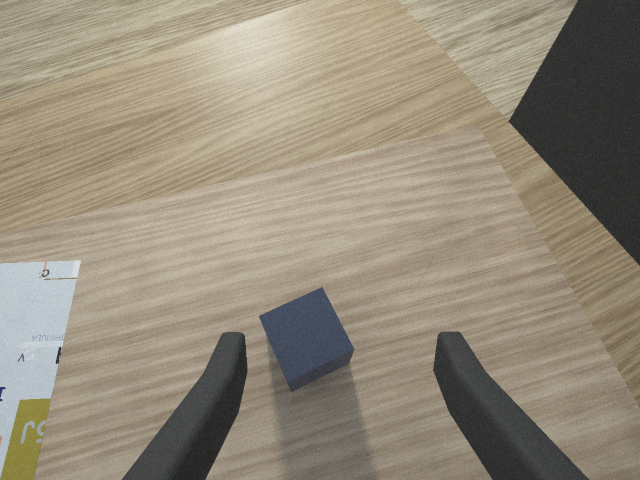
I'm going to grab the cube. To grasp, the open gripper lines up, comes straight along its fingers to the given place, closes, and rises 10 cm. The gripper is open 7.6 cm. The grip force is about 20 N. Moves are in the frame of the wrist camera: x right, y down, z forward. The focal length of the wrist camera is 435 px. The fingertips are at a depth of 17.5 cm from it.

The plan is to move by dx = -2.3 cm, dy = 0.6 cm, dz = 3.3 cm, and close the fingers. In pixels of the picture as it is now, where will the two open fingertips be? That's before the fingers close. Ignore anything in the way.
(210, 348) and (369, 347)

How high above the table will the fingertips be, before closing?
1.9 cm

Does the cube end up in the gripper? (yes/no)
yes

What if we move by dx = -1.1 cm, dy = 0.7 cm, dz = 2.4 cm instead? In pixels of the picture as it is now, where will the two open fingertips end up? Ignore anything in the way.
(230, 354) and (396, 354)

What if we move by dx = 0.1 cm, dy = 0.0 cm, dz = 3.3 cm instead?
(260, 335) and (419, 334)
